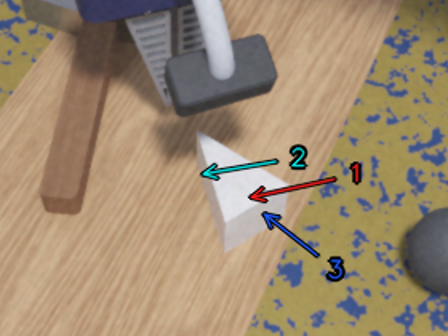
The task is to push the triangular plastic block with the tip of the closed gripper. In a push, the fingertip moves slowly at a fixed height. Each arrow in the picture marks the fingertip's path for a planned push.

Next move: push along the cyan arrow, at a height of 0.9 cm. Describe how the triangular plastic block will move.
It slides, and turns counterclockwise by about 30° (seen from above).
